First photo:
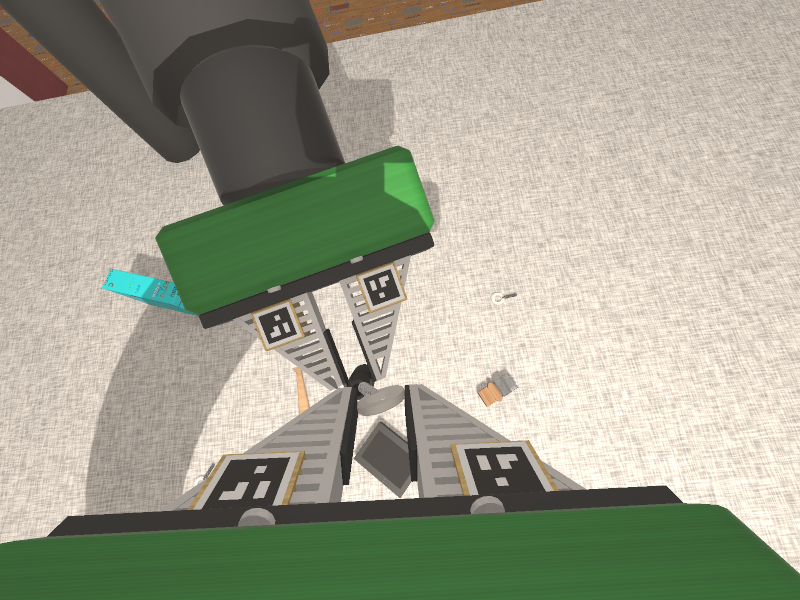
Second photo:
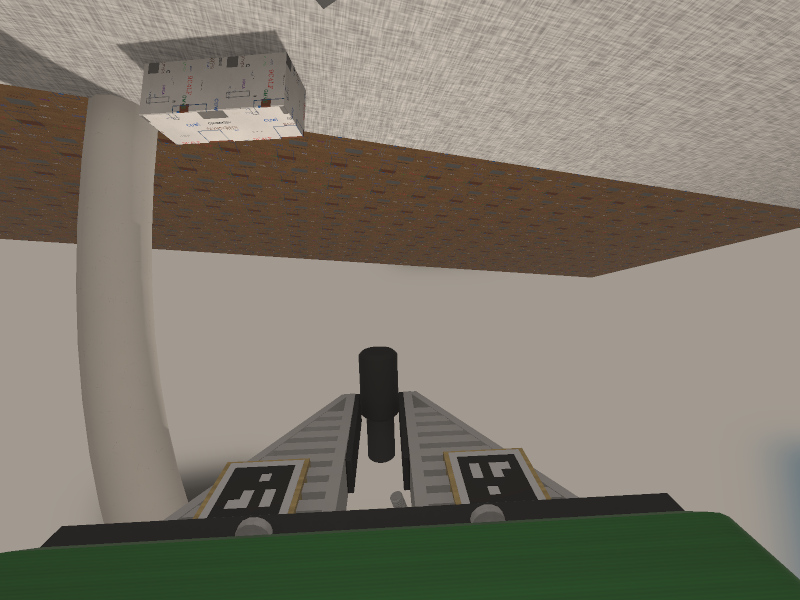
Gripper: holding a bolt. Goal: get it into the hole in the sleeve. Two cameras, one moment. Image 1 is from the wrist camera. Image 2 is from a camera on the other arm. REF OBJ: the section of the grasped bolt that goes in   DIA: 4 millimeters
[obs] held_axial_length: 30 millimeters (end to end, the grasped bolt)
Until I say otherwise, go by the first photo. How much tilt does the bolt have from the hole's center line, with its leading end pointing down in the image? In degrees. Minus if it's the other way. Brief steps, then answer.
Leading end at (363, 387)
20 mm back along its center line: (378, 398)
If it were straight, that would be at (358, 401)
The difference has a component of 1.8 px up in the image
At about 3.35 px/mm, that's 1.8 / 3.35 = 0.5 mm
Its rear end leans asin(0.5 / 20) = 1° that way, so its leading end points down in the image
=> +1

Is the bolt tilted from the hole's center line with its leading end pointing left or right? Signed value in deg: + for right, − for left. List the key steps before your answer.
Leading end at (363, 387)
20 mm back along its center line: (378, 398)
If it were straight, that would be at (358, 401)
The difference has a component of 20.6 px right
At about 3.32 px/mm, that's 20.6 / 3.32 = 6.2 mm
Its rear end leans asin(6.2 / 20) = 18° that way, so its leading end points left
=> -18

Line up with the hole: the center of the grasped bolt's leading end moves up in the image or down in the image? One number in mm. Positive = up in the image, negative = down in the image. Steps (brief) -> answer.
Leading end at (363, 387), hole at (358, 390)
Gap along the axis ≈ 11.9 mm
Pushed straight in, it lands at (365, 380)
Its miss has a component of 9.2 px up in the image
Scale that way ≈ 2.57 px/mm
Offset = 9.2 / 2.57 = 3.6 mm
=> -3.6
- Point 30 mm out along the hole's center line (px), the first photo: (349, 411)
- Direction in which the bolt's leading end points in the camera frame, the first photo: [-0.34, 0.07, 0.94]
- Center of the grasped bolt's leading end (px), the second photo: (395, 496)
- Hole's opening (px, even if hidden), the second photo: (381, 455)
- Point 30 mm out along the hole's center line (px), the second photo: (385, 543)
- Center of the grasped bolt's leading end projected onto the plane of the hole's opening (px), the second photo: (394, 459)

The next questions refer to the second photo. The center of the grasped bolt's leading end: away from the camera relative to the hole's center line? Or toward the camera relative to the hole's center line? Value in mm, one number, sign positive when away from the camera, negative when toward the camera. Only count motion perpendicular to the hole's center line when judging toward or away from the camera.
-2.4
